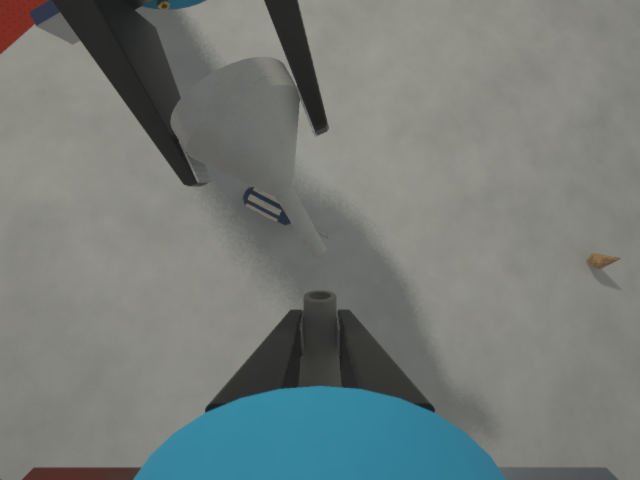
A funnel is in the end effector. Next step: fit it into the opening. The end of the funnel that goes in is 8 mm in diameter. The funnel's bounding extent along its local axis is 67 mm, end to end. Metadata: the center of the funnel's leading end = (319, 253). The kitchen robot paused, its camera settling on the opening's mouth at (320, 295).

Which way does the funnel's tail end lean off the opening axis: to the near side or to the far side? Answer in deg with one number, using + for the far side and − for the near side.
+2
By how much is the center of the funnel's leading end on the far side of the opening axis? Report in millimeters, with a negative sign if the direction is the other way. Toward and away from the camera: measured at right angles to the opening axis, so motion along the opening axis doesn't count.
-0.1
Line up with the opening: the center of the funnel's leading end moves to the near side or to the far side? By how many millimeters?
Far side, 0.1 mm
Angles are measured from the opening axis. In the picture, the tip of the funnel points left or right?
right
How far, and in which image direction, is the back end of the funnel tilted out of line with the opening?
30° to the left
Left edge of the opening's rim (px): (309, 295)
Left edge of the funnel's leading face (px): (313, 257)
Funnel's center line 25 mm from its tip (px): (288, 200)
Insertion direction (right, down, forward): [0.00, 0.99, 0.16]
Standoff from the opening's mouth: 17.9 mm
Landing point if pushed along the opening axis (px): (319, 295)
